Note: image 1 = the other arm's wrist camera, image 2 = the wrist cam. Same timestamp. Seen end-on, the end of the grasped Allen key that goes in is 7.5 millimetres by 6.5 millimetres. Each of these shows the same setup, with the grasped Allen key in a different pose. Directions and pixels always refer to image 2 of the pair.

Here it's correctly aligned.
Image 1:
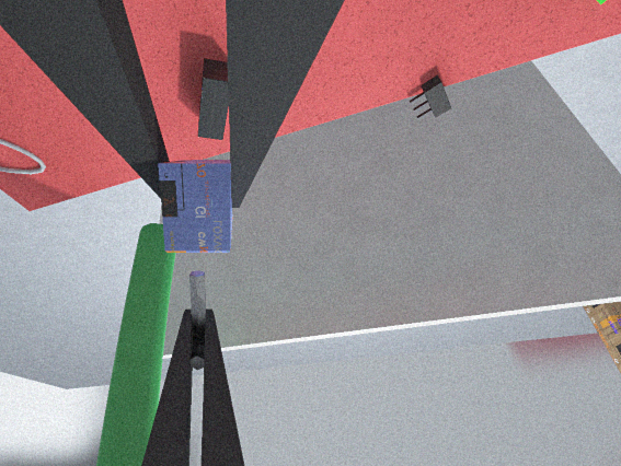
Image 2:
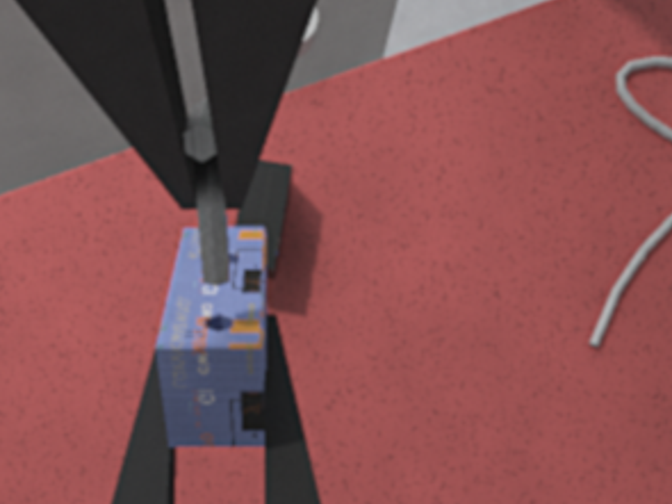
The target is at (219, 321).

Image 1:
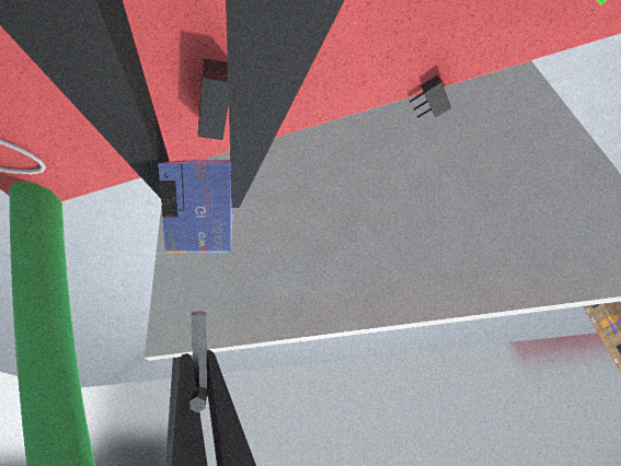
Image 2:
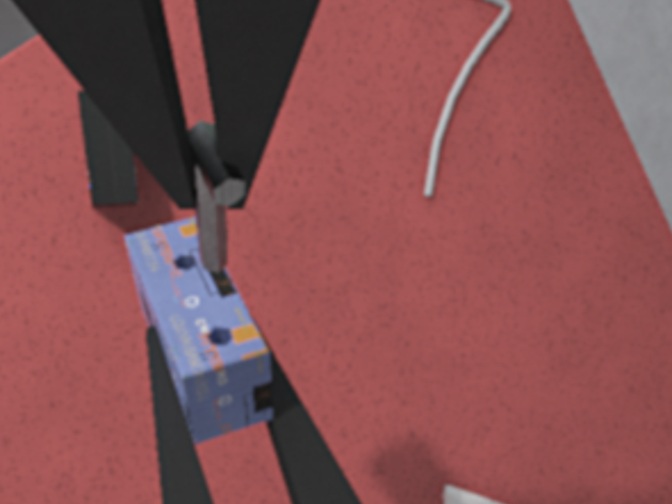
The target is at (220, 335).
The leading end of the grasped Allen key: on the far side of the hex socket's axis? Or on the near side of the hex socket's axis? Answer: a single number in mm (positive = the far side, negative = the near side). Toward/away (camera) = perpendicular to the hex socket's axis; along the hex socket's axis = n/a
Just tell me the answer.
-2.7

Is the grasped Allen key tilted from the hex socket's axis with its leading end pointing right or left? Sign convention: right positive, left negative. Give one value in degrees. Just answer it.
-2

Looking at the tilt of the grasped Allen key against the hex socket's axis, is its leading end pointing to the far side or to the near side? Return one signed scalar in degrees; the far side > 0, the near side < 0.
+11

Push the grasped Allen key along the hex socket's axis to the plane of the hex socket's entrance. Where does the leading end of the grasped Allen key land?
(223, 341)

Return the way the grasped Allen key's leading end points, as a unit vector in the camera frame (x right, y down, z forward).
[-0.03, 0.47, 0.88]

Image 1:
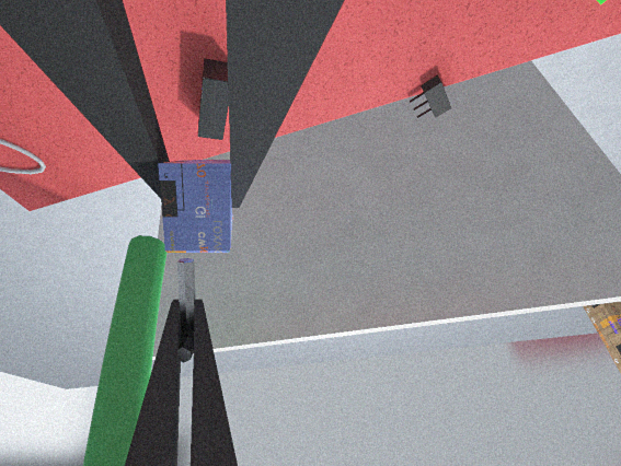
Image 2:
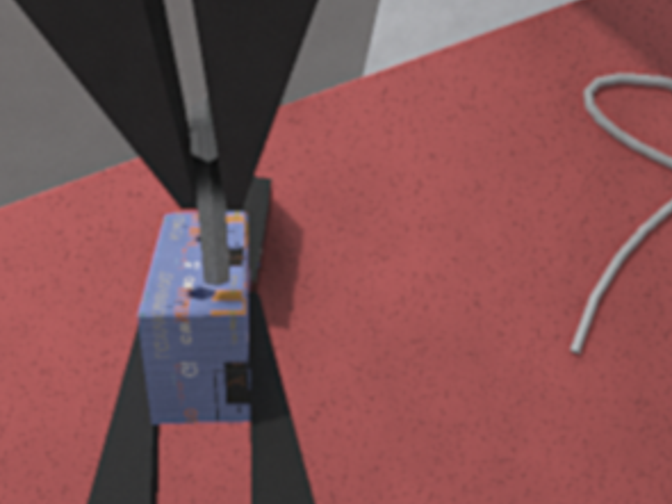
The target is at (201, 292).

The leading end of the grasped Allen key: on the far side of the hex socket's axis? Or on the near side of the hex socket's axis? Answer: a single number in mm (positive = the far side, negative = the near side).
-3.9

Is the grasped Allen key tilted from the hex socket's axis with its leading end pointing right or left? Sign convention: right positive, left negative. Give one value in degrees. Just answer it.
0

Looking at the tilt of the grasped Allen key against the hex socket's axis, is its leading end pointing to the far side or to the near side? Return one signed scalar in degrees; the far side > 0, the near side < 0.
+3

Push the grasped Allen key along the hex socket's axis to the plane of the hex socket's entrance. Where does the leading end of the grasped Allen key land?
(217, 298)

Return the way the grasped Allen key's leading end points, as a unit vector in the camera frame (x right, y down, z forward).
[0.02, 0.78, 0.62]

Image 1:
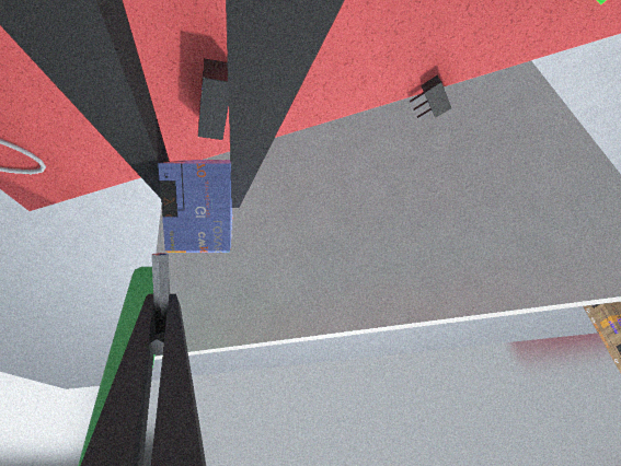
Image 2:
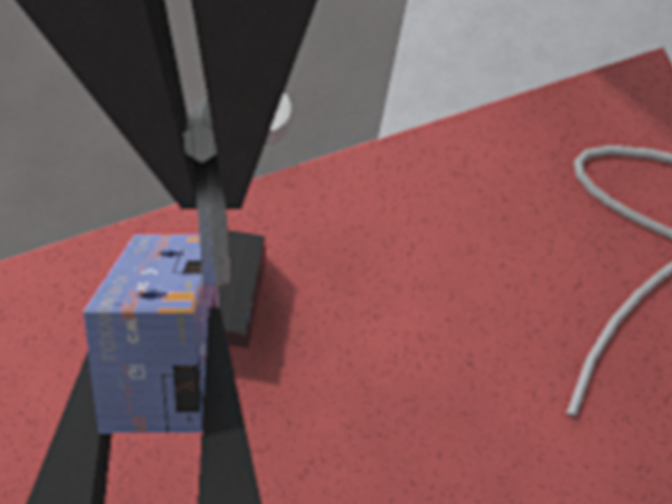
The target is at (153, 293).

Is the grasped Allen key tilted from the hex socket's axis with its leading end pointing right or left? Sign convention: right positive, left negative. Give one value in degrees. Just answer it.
+2

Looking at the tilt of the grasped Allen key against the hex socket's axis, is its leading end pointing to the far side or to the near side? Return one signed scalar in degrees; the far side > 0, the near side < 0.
+11

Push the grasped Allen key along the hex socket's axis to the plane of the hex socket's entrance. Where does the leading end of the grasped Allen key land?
(217, 293)

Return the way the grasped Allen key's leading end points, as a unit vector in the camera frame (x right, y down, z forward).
[0.02, 0.78, 0.62]

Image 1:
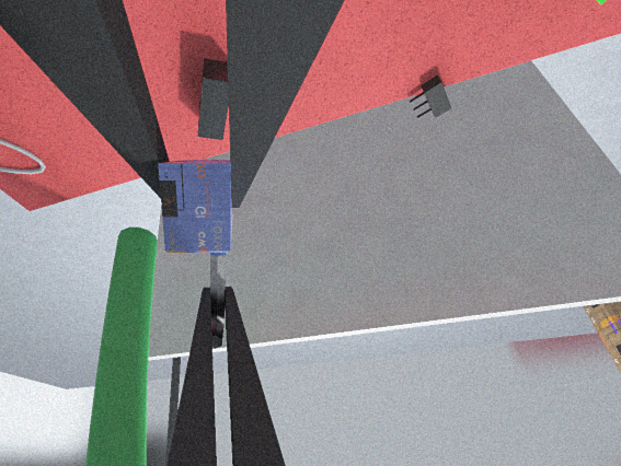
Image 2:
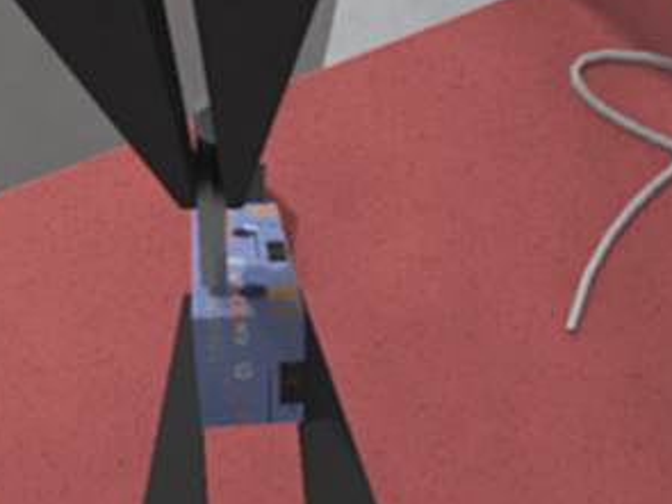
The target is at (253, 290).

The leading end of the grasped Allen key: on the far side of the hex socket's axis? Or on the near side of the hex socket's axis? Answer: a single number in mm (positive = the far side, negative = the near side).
-0.5

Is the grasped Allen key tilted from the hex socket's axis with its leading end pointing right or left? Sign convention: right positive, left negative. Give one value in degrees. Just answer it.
-2

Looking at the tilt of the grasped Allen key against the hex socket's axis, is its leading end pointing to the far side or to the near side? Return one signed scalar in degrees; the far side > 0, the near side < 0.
-7

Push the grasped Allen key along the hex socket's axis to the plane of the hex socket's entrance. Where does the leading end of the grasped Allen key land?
(214, 292)

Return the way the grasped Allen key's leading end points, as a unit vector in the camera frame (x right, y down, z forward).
[0.00, 0.87, 0.49]

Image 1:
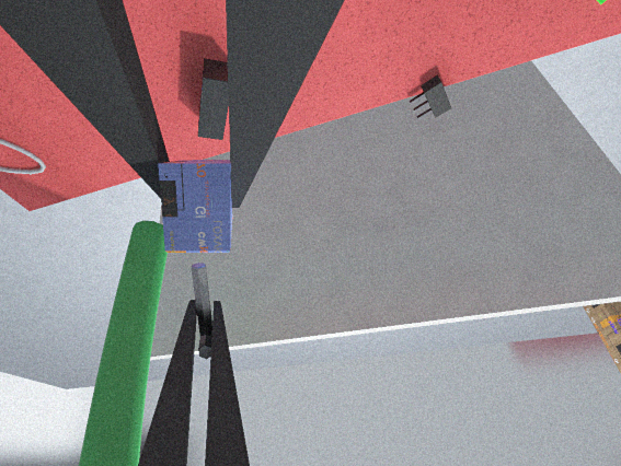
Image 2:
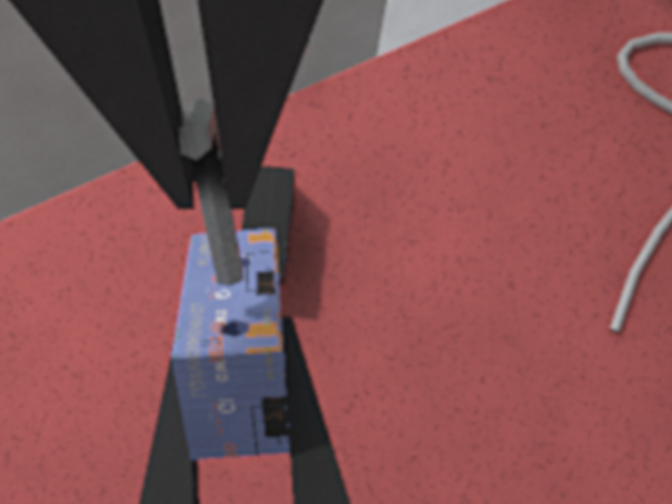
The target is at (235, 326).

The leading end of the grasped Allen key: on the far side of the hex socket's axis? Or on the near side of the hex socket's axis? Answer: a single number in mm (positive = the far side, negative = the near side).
+5.3

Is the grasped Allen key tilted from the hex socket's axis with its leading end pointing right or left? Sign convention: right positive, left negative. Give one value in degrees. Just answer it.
+4

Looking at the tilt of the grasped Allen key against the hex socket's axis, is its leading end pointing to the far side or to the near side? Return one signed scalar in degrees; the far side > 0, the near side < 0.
-1

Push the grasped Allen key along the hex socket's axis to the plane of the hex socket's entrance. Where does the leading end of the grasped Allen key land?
(235, 315)

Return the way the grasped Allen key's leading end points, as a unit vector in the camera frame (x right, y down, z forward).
[0.15, 0.79, 0.59]
